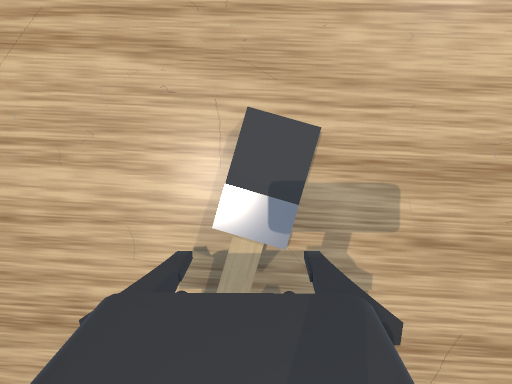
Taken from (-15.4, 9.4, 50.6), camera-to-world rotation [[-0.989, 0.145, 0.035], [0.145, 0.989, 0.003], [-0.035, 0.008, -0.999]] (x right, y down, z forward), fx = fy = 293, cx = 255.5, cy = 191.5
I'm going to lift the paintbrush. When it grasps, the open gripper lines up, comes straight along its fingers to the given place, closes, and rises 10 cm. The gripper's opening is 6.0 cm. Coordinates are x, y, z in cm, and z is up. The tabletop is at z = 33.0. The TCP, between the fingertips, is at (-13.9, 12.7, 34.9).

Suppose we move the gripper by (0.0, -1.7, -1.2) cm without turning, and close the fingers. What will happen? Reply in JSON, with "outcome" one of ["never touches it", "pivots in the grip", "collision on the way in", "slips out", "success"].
{"outcome": "success"}
